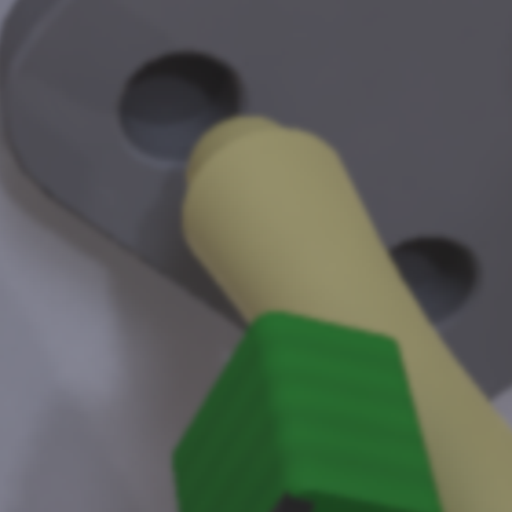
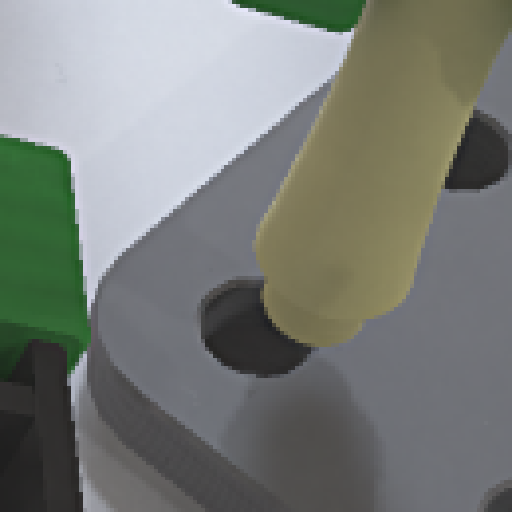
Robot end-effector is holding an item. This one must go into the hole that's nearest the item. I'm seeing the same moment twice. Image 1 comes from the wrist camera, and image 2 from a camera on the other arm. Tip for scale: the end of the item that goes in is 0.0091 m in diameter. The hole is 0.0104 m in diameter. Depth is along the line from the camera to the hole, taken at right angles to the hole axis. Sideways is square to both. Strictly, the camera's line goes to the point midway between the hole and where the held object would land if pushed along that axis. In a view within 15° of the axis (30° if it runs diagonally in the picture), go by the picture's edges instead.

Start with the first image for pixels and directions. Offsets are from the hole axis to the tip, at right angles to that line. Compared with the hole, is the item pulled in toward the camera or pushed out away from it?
Pushed out
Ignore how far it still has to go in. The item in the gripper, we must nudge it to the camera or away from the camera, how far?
To the camera, 3 mm.
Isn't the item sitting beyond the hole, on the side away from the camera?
Yes
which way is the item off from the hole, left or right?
right
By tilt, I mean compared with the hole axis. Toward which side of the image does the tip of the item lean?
Left
